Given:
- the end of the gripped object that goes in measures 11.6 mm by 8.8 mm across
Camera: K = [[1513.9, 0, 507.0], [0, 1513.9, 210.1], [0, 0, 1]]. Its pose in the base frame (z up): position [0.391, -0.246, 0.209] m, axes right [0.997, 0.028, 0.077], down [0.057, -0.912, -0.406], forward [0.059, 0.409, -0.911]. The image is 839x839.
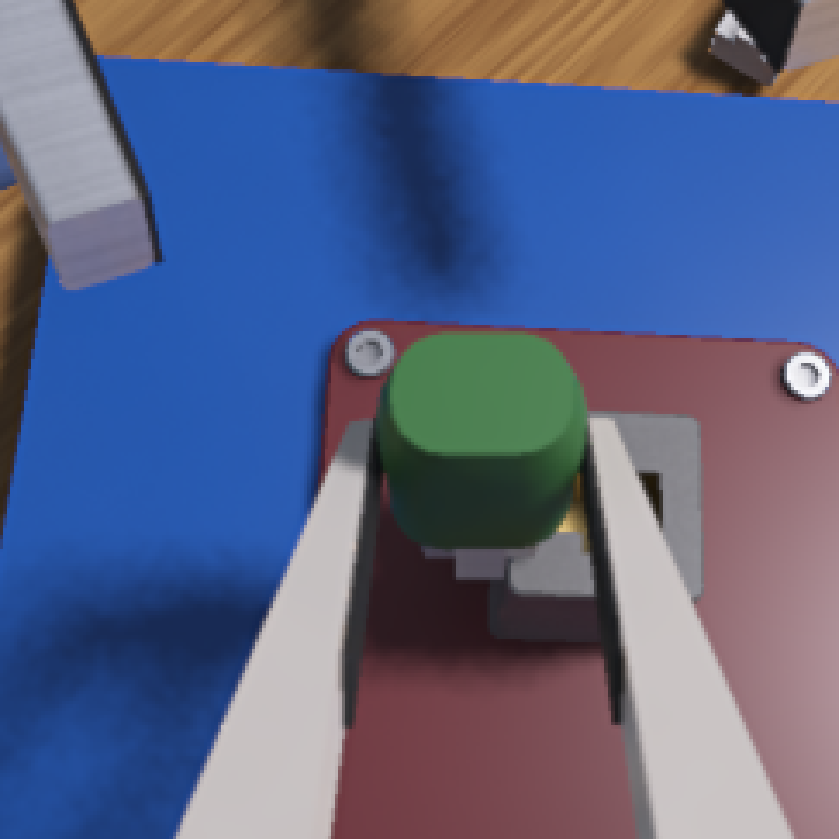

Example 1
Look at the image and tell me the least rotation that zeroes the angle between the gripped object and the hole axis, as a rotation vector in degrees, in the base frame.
[2, 3, 0]
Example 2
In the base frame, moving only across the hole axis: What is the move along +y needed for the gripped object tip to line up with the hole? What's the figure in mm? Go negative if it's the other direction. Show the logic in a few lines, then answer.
Move right ≈ 13.7 mm, along [1.00, 0.03, 0.00]
Move down in the image ≈ -3.1 mm, along [0.03, -1.00, 0.00]
y: 13.7 × 0.03 + -3.1 × -1.0 = 3.5 mm
=> 3.5
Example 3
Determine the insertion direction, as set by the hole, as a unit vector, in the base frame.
[0.00, 0.00, -1.00]
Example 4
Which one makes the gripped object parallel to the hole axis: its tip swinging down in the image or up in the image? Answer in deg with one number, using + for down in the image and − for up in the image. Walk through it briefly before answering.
Tip at (479, 526)
30 mm back along its center line: (481, 442)
If it were straight, that would be at (500, 452)
The difference has a component of 10.1 px up in the image
At about 11.14 px/mm, that's 10.1 / 11.14 = 0.9 mm
Its upper end leans asin(0.9 / 30) = 2° that way, so its tip points down in the image
=> -2
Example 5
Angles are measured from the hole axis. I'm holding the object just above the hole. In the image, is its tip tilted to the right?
Yes
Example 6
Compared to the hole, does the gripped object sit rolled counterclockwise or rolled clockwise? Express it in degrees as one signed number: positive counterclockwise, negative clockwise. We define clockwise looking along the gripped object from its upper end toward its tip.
2
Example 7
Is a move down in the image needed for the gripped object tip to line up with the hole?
No
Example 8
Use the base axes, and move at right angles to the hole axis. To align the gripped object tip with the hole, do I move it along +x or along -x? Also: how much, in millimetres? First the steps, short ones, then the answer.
Move right ≈ 13.7 mm, along [1.00, 0.03, 0.00]
Move down in the image ≈ -3.1 mm, along [0.03, -1.00, 0.00]
x: 13.7 × 1.0 + -3.1 × 0.03 = 13.6 mm
=> 13.6 mm +x
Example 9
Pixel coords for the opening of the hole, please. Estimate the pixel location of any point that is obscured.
(607, 501)
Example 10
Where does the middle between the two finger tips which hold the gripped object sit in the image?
(481, 442)
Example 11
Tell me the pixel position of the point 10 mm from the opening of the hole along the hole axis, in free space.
(620, 478)
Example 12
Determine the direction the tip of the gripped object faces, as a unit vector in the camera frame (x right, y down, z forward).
[-0.02, 0.43, 0.90]
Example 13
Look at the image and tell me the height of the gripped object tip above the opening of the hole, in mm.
0.6
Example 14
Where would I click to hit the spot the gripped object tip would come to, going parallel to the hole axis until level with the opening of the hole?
(479, 527)
